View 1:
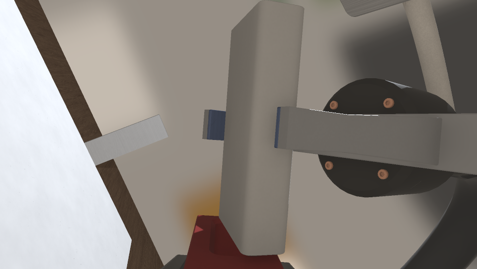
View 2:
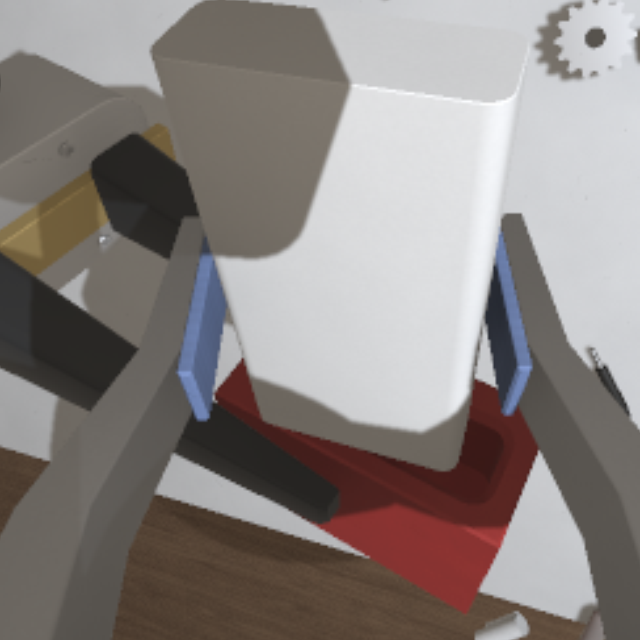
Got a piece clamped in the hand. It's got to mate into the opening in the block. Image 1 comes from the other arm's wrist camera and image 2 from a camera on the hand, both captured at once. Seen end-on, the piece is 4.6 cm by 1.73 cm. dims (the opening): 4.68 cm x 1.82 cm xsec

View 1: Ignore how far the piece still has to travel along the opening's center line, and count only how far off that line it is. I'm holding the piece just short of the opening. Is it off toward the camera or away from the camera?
It's off toward the camera.
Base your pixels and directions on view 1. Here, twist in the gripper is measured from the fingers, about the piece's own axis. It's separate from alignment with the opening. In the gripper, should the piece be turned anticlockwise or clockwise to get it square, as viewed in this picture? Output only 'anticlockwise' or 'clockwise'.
anticlockwise
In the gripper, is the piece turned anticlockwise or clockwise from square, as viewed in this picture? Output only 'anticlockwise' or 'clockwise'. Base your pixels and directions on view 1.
clockwise
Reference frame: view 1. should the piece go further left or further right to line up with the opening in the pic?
further left
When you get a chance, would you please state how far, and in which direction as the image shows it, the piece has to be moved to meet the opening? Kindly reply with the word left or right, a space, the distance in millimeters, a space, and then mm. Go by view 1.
left 5.5 mm
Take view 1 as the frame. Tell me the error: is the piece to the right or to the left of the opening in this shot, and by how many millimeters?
To the right, 5.5 millimeters
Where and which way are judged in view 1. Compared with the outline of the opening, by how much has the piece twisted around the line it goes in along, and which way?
Anticlockwise, 11.6°.
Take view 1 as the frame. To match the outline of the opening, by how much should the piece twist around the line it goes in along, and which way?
Clockwise, 11.6°.
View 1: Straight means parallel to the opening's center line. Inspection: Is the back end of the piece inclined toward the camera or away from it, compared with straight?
The back end is inclined 2.9° toward the camera.
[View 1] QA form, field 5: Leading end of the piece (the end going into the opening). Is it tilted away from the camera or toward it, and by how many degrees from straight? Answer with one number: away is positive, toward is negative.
2.9°
